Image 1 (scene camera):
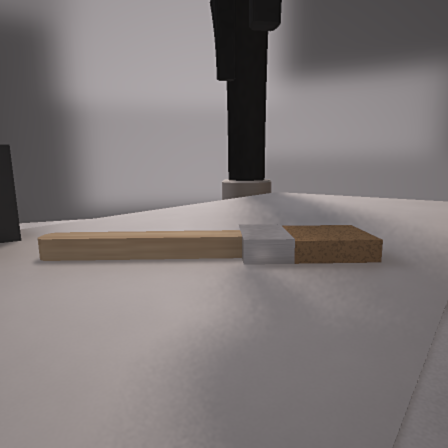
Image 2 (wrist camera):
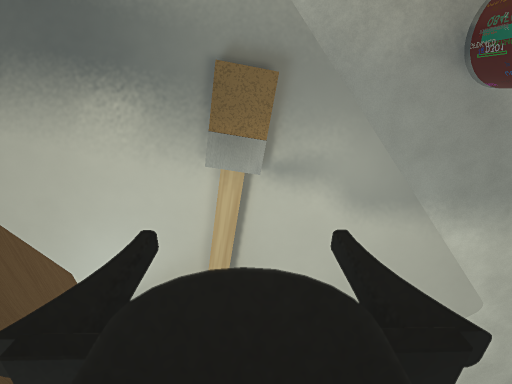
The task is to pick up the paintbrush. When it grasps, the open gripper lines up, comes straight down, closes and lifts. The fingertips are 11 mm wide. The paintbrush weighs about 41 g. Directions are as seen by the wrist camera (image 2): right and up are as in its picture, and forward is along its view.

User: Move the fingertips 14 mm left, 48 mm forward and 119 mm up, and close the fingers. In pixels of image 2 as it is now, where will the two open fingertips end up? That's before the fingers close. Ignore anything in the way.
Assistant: [165, 31] and [285, 34]

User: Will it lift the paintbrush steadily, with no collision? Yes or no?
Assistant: No

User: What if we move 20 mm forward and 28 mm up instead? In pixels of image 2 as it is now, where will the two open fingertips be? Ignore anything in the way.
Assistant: [173, 177] and [319, 178]
